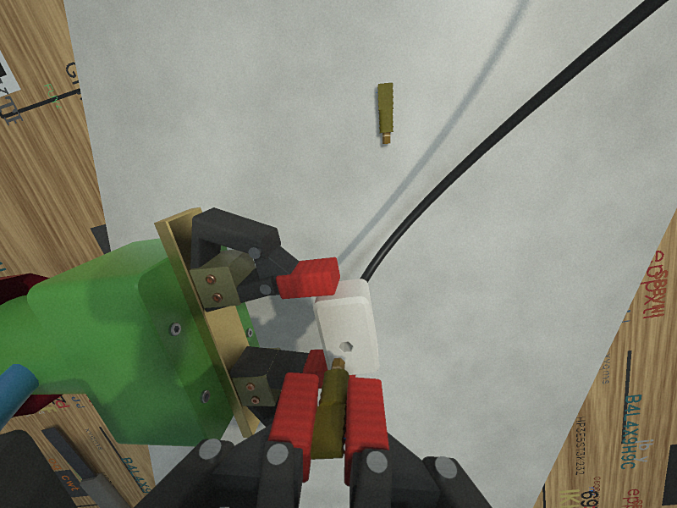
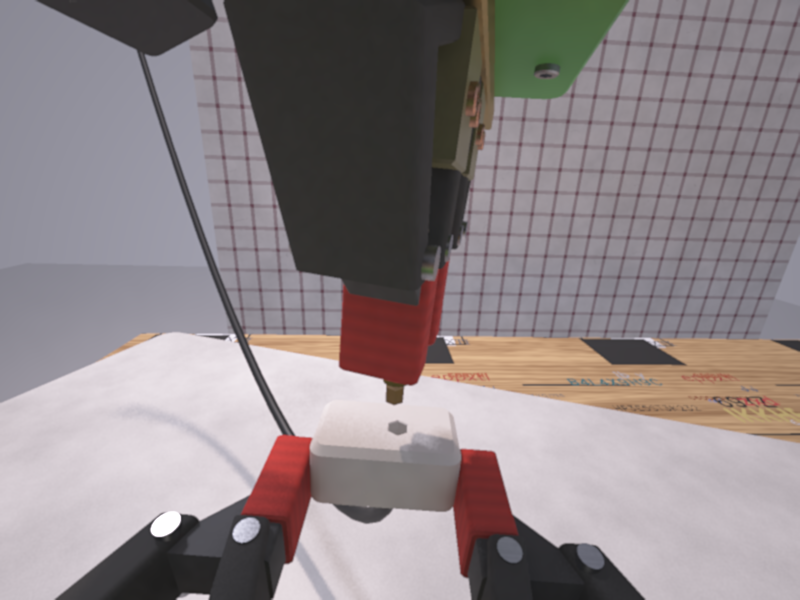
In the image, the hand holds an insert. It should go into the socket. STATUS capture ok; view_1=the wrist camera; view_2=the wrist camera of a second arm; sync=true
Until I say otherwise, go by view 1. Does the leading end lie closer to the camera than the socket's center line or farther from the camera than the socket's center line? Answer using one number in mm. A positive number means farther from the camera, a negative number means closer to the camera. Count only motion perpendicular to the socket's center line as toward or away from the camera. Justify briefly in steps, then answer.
View 1: leading end at [338, 362], socket at [346, 347]
View 2: leading end at [394, 399], socket at [398, 427]
Let g be the gap along the axis, d the offset away from view 1's camera, and s the offset to the right in view 1
s ≈ -2.3 mm
In view 1 it looks 5.3 mm out along the axis: 0.64 g + 0.77 d + 0.01 s = 5.3
In view 2 it looks 6.2 mm out along the axis: 0.78 g - 0.14 d + 0.61 s = 6.2
Solving: g = 9.6 mm, d = -1.0 mm
Answer: -1.0
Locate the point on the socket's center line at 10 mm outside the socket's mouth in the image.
[344, 366]
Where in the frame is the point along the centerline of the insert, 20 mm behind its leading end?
[331, 411]
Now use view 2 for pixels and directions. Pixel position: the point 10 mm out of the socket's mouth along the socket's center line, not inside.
[400, 393]
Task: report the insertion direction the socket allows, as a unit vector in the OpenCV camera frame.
[-0.07, 0.94, 0.32]
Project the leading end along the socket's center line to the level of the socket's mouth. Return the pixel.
[391, 432]
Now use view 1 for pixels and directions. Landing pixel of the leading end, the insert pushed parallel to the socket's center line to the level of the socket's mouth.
[340, 344]
